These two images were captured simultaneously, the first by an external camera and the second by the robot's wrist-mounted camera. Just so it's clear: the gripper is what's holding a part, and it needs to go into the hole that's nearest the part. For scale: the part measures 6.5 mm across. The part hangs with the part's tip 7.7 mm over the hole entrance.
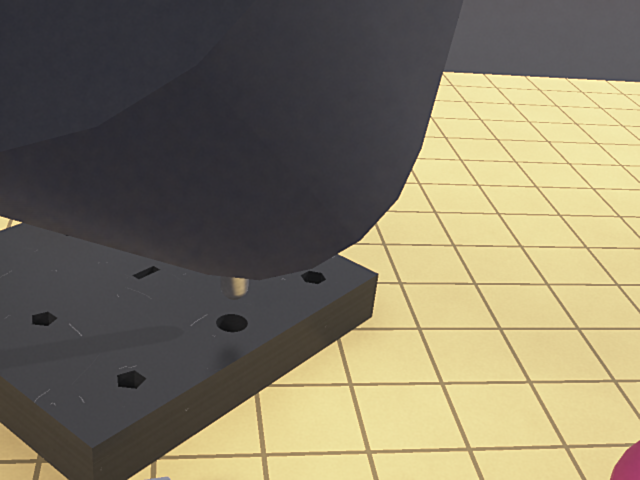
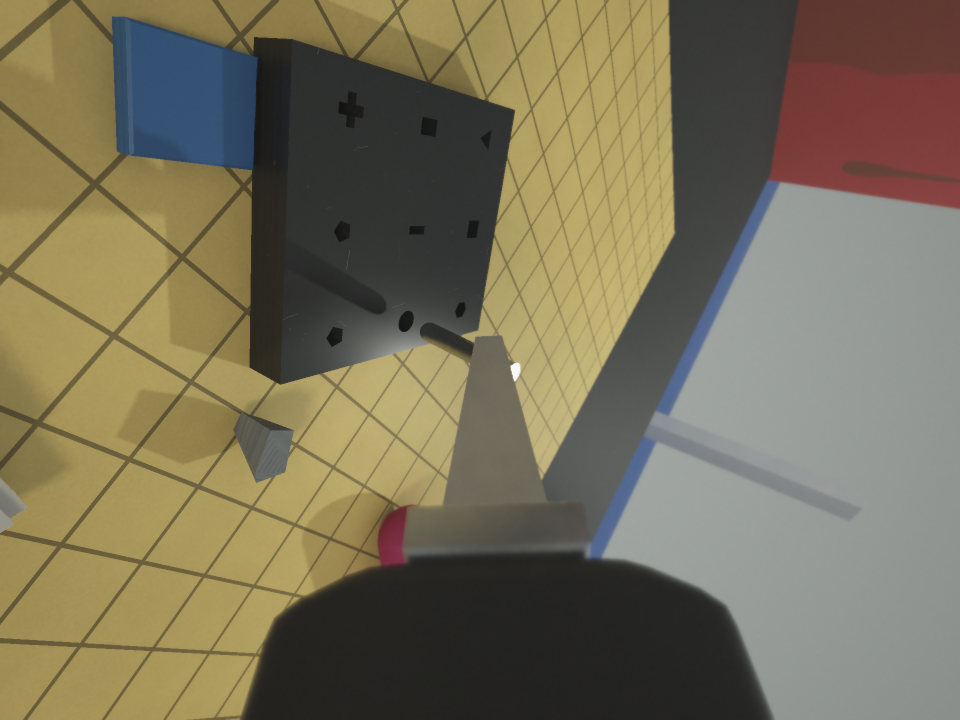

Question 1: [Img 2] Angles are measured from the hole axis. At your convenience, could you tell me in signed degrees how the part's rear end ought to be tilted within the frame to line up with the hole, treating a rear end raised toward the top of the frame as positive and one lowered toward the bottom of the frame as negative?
+4°

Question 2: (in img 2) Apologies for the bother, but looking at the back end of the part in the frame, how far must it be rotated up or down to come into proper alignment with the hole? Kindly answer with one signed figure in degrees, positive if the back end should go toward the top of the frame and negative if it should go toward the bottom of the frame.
+4°

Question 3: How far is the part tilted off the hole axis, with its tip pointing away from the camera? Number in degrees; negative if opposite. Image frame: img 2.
+5

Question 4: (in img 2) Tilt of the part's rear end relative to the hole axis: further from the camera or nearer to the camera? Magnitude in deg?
Nearer, 5°
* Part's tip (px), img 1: [234, 296]
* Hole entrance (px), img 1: [231, 323]
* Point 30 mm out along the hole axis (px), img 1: [238, 212]
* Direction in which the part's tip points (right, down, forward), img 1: [-0.05, 0.82, 0.57]
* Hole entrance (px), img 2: [406, 321]
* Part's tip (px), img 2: [423, 328]
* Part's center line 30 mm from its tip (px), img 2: [490, 361]
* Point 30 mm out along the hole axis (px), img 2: [476, 349]
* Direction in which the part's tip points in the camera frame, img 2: [-0.74, -0.37, 0.57]
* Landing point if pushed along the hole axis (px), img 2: [406, 322]
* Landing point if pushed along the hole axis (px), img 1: [232, 323]
